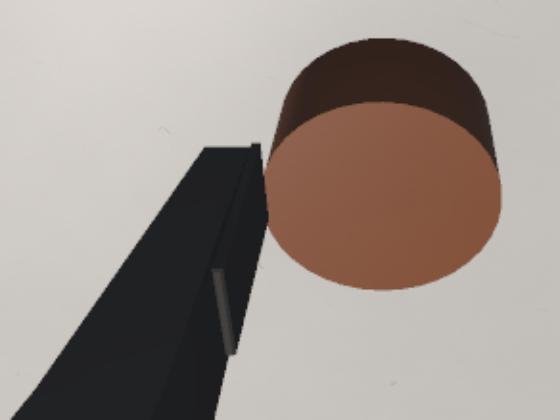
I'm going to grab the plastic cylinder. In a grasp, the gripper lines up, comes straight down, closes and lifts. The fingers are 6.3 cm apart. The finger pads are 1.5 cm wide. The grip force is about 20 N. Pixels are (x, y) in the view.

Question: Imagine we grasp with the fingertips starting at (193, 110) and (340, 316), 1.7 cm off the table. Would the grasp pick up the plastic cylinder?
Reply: No
